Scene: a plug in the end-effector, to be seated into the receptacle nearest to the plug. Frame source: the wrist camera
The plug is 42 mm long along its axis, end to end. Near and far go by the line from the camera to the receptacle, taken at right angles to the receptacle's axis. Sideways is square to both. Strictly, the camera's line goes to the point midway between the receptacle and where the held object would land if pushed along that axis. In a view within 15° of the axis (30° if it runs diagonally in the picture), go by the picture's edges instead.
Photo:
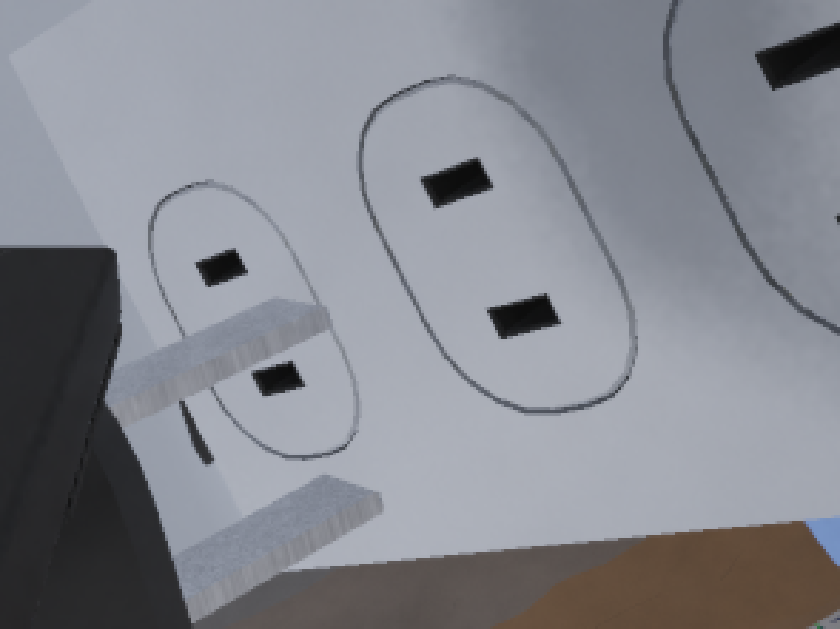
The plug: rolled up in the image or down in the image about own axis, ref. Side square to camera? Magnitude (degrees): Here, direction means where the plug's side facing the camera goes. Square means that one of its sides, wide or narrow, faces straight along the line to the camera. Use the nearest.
22° down
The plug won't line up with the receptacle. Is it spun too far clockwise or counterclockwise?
It's spun 12° too far clockwise.
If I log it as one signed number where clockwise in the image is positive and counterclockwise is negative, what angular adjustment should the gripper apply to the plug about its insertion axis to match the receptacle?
-12°
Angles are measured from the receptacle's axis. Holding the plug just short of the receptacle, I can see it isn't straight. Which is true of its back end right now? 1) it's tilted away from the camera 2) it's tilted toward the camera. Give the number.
1
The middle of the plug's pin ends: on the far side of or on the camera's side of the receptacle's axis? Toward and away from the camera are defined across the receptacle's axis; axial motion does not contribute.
Camera's side
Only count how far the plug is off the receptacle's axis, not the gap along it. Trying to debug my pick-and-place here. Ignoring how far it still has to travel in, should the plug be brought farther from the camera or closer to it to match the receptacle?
Farther
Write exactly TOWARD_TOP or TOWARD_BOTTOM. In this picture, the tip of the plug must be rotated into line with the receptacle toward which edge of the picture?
TOWARD_TOP
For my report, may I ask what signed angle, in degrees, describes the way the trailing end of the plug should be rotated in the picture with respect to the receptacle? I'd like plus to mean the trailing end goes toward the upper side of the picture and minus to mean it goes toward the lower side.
-8°
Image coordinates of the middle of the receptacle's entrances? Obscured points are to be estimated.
(489, 250)
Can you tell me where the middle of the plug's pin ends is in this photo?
(332, 400)
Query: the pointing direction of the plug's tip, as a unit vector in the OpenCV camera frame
[0.76, -0.28, 0.58]
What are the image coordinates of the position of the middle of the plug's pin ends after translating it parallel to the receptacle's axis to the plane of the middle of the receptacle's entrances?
(591, 209)
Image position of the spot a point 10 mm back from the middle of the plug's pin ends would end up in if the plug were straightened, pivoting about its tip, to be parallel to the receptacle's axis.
(221, 483)
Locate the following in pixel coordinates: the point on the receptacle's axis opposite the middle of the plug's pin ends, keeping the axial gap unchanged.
(232, 433)
